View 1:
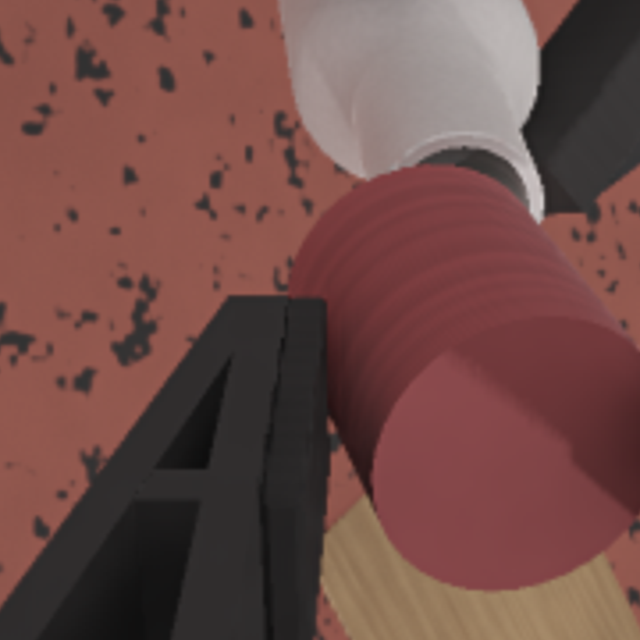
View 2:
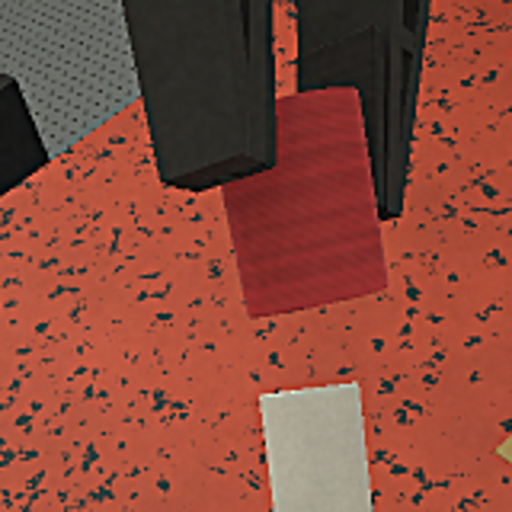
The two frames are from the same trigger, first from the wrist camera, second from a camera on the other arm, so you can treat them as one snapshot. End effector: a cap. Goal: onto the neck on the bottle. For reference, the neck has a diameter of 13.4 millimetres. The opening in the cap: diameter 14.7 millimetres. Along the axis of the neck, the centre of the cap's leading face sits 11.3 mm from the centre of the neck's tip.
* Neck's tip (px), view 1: [460, 210]
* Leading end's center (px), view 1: [417, 286]
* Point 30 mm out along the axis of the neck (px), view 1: [525, 416]
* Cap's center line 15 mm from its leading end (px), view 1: [480, 386]
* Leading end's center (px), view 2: [317, 302]
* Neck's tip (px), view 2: [308, 388]
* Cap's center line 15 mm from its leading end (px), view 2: [296, 186]
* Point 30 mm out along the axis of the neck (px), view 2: [280, 153]
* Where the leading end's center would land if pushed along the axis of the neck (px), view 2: [327, 386]
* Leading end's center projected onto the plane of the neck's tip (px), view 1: [399, 217]

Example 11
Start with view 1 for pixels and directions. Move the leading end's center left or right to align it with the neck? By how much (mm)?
4.7 mm right

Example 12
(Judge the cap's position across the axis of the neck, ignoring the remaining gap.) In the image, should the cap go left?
No

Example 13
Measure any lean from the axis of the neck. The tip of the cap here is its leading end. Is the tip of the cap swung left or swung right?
It's swung left.

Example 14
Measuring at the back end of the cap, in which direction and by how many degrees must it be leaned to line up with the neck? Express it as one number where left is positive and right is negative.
+9°
